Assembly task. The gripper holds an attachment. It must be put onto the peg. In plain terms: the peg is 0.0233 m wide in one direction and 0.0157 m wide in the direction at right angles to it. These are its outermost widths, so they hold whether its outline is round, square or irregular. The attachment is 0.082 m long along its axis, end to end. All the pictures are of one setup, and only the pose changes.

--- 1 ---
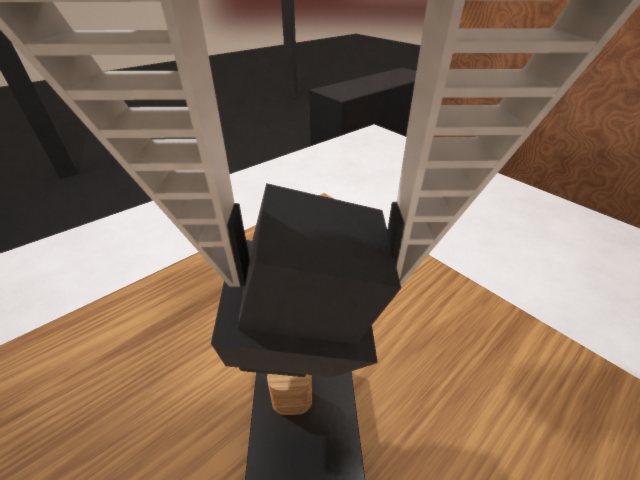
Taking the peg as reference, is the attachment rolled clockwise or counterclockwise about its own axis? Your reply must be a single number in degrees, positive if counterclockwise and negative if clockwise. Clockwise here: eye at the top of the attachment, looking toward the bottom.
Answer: 0
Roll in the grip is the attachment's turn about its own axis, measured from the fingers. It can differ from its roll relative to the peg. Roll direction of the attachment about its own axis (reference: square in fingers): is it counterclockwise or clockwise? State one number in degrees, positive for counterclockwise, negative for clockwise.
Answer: 1
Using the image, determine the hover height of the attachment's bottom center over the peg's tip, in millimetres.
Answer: 26 mm

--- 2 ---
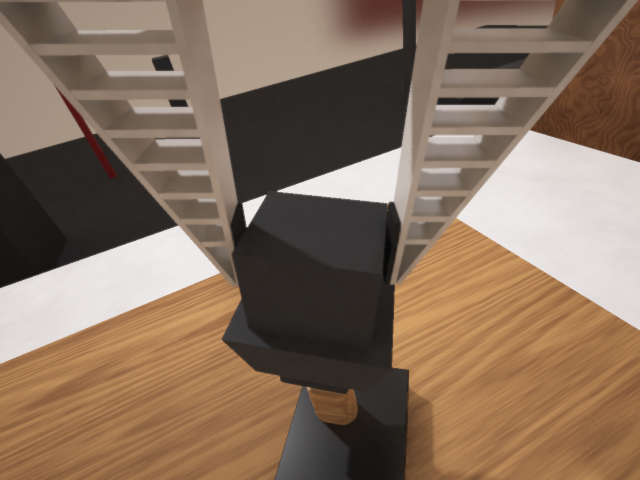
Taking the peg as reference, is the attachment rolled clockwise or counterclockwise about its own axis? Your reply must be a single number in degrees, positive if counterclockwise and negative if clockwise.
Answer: 3
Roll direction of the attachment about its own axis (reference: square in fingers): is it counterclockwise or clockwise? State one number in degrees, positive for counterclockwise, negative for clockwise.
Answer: -12
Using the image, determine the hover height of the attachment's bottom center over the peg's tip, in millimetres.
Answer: 13 mm

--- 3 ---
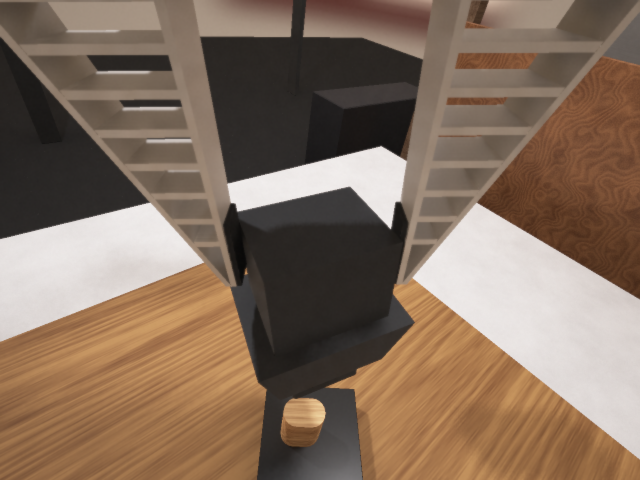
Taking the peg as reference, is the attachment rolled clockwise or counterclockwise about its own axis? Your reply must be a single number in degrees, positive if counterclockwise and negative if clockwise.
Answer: 22
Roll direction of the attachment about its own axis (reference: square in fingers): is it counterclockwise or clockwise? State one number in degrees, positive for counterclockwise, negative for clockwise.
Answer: 22
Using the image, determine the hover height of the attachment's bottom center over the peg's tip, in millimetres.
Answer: 47 mm

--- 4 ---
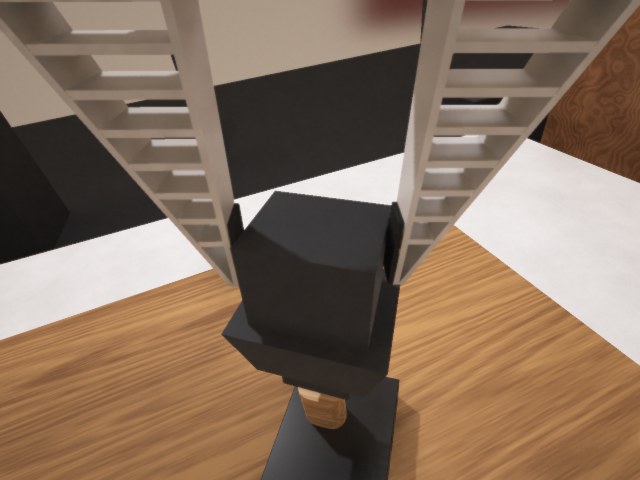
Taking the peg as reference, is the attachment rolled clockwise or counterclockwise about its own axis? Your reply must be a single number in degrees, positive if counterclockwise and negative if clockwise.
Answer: 1
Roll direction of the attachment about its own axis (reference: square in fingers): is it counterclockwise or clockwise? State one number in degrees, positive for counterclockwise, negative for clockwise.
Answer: -17
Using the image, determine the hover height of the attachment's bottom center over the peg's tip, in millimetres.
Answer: 19 mm

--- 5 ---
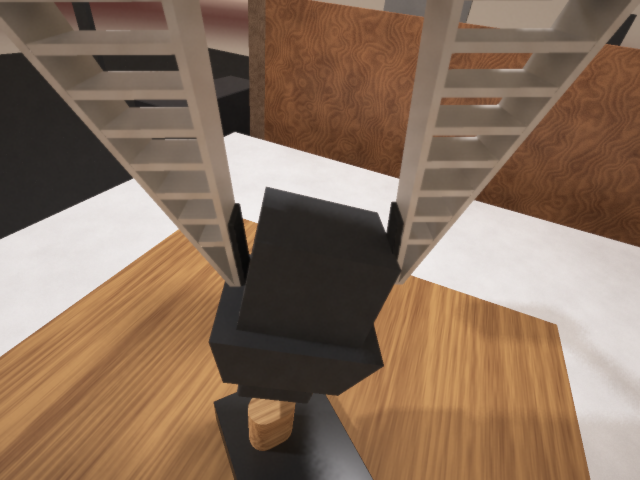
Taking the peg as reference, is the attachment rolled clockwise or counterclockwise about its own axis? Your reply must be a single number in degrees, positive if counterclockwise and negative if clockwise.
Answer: -26
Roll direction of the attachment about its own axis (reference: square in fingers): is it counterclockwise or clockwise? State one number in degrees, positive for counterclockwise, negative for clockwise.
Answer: 2
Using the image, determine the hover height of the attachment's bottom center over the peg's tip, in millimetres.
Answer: 22 mm

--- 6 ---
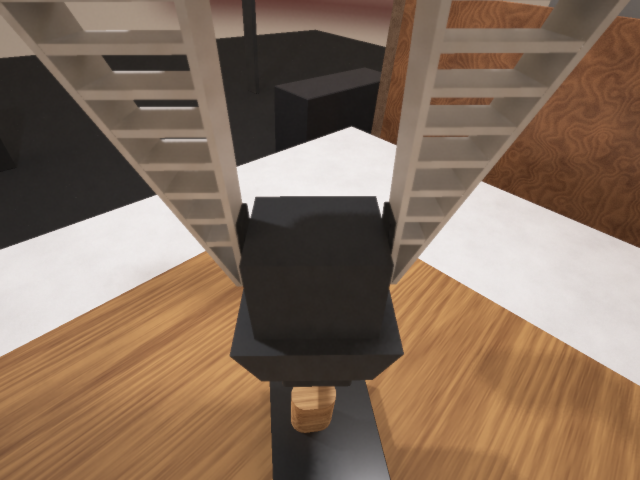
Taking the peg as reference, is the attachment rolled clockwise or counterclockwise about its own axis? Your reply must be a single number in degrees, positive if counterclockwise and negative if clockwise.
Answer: -7
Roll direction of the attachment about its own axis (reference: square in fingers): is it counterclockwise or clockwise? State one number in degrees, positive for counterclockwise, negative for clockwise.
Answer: 0
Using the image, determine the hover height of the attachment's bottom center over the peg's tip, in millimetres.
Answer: 26 mm

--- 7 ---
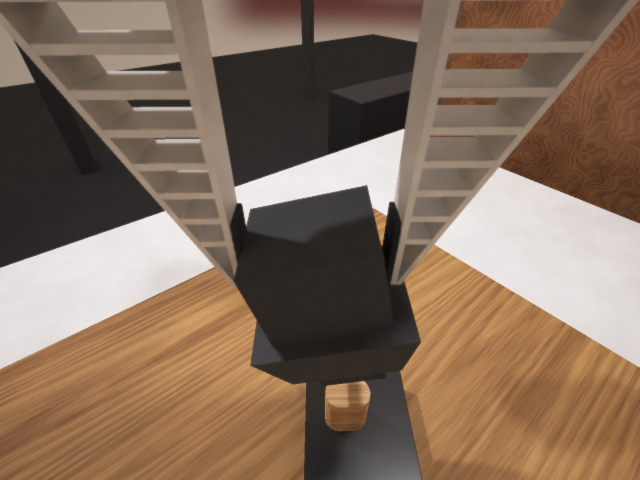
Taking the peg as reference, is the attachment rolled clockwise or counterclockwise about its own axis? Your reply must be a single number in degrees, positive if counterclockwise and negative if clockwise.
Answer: 0
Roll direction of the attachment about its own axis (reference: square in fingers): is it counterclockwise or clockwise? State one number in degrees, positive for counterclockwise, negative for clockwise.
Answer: 0
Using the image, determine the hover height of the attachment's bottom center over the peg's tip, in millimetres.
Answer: 27 mm

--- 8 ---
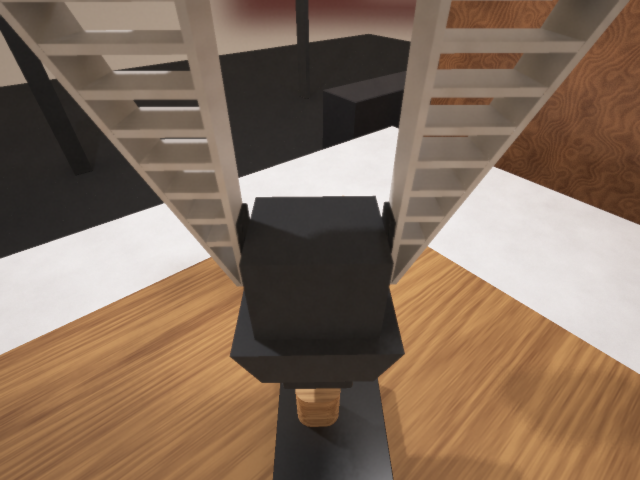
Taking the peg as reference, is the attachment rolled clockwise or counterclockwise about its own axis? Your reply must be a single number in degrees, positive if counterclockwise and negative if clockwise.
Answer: 0
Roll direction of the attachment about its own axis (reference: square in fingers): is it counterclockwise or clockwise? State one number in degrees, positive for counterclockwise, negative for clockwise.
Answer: 0
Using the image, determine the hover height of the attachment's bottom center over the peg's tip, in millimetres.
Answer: 21 mm
